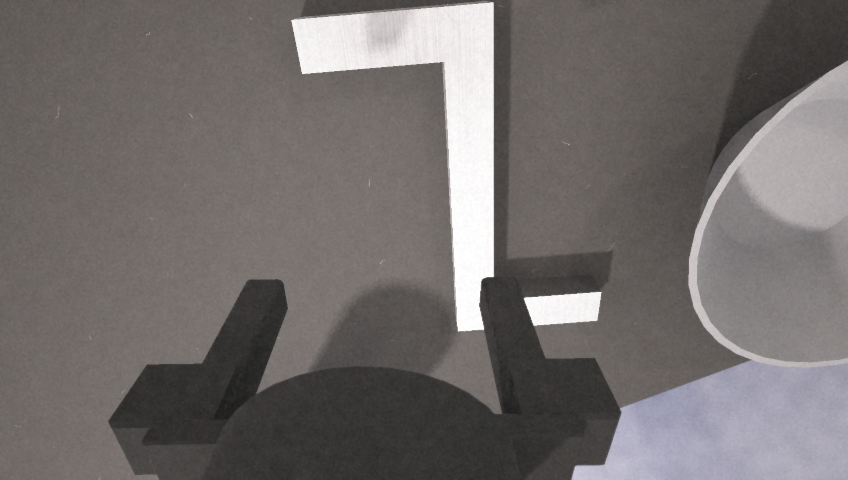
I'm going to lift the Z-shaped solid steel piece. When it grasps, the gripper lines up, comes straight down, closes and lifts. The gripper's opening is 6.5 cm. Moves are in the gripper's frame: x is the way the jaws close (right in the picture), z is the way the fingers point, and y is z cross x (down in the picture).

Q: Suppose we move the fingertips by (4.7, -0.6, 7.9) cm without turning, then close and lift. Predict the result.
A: It's held firmly, and lifts cleanly.

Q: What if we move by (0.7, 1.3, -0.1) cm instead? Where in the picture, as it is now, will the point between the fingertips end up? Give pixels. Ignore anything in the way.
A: (406, 321)

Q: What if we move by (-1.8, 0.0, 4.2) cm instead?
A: (346, 232)

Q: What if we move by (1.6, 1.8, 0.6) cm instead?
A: (428, 321)

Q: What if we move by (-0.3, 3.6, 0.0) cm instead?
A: (378, 369)
